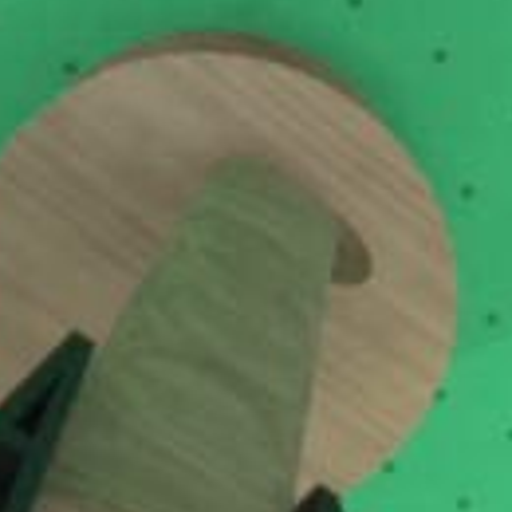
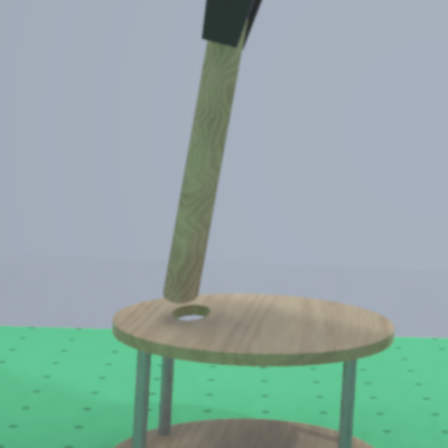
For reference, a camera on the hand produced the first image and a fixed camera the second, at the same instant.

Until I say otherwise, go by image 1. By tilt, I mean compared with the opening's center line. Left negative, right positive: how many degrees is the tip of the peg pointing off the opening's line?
8.4°
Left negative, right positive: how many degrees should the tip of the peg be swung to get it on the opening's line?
-8.4°
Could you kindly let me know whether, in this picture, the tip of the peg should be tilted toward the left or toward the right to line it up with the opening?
The tip should be tilted toward the left.
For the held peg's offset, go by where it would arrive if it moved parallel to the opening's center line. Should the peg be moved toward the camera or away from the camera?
away from the camera
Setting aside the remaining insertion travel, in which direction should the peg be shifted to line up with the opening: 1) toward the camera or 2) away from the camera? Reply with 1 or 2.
2
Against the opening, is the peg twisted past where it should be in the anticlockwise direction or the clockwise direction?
anticlockwise
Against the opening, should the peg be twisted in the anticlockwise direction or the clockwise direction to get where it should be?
clockwise
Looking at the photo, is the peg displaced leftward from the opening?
Yes
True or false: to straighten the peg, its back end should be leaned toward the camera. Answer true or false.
true
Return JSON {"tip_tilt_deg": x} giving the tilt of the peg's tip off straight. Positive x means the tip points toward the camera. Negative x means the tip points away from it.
{"tip_tilt_deg": 1.6}
